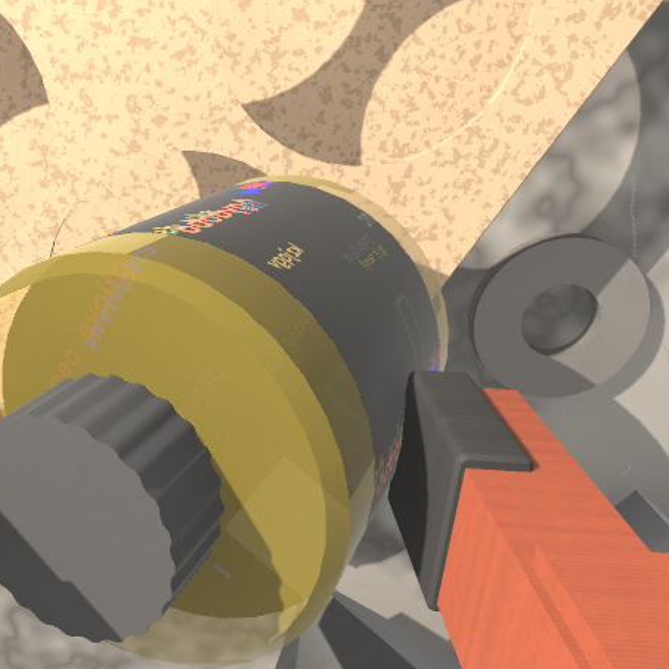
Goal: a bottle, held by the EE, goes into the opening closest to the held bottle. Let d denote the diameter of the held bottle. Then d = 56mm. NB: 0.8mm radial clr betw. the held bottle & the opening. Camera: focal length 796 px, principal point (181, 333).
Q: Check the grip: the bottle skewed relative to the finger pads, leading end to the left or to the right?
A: right

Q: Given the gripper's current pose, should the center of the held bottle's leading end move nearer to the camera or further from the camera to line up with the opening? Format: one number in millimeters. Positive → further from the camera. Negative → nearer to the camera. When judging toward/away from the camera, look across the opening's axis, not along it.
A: -2.9

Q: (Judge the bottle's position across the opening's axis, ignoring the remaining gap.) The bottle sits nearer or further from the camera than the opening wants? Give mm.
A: Further, 2.9 mm.

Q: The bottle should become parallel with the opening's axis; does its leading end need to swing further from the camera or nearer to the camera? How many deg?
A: nearer, 3 degrees

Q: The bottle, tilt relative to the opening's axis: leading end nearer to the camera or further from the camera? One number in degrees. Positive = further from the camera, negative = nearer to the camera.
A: 3

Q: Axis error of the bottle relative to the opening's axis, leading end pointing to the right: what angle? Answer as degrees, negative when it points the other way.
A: 25

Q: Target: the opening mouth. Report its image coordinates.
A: (186, 293)

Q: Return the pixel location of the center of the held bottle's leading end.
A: (294, 324)

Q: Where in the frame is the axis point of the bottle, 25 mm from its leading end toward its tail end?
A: (241, 371)

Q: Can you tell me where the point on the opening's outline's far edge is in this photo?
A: (200, 418)

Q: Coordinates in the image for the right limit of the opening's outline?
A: (328, 280)

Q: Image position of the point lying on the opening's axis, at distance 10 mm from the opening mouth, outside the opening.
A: (185, 309)

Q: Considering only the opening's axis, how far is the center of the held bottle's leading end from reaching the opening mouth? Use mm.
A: 15.3 mm

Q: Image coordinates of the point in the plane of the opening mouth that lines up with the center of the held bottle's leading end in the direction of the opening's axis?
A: (287, 298)
